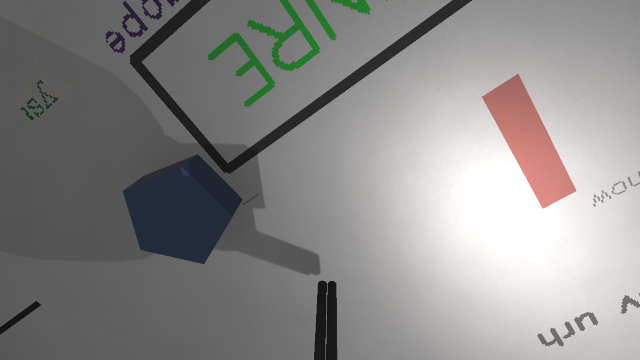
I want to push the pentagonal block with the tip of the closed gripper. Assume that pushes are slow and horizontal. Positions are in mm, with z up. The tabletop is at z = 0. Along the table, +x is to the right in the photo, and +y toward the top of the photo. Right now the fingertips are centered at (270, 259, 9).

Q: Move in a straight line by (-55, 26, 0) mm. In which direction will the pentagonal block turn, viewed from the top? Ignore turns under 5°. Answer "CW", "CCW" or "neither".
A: CW

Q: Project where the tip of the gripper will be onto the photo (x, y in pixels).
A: (162, 220)
